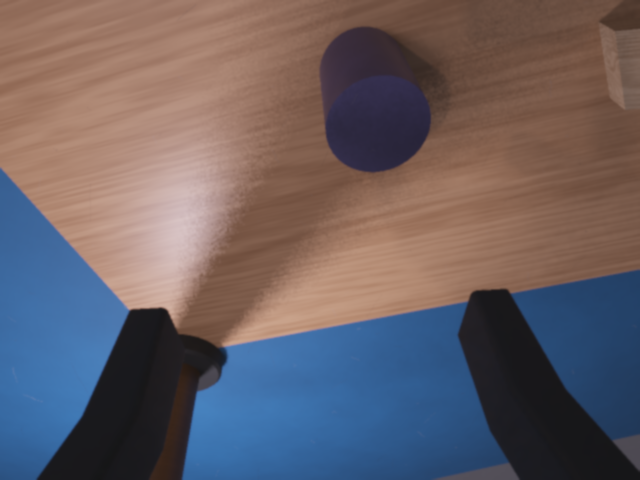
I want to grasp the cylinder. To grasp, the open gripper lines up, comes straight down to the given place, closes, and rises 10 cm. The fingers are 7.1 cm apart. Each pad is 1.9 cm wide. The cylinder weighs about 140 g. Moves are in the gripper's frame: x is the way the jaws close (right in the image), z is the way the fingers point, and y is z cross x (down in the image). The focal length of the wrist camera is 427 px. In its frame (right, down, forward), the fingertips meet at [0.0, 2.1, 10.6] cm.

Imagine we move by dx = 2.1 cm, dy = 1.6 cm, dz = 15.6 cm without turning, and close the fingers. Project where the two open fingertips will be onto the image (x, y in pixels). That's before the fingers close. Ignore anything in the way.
[282, 106] and [413, 100]

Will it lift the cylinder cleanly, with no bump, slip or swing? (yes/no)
no
